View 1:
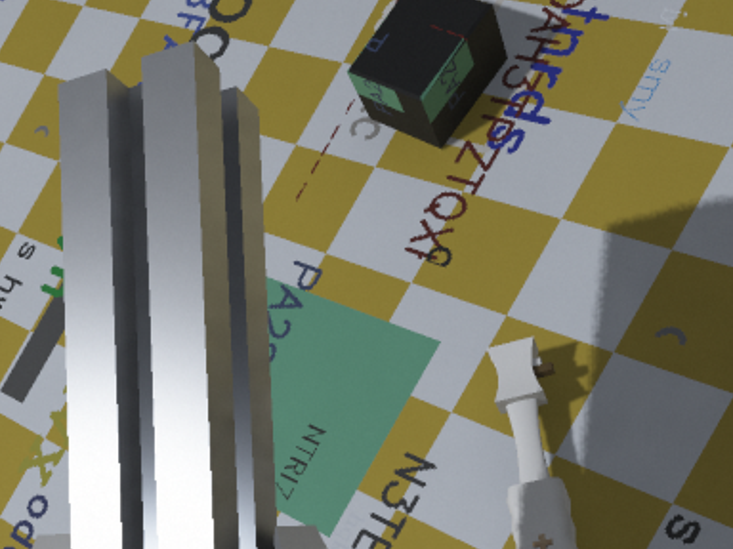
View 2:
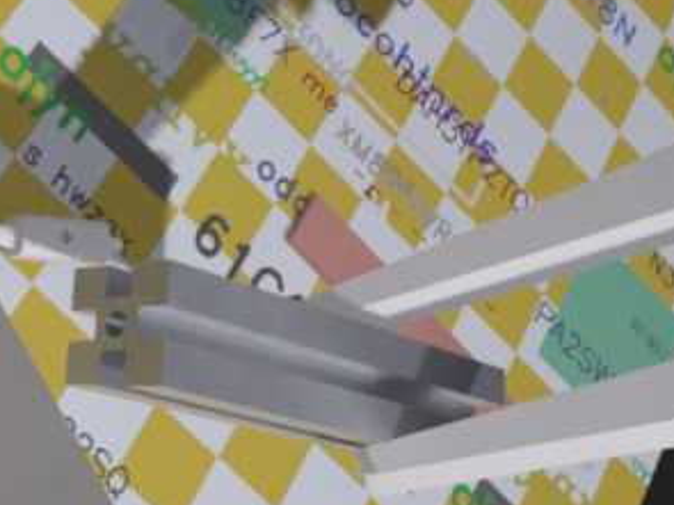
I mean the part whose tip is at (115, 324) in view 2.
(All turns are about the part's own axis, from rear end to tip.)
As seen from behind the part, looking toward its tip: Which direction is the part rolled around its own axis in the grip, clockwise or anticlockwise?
anticlockwise
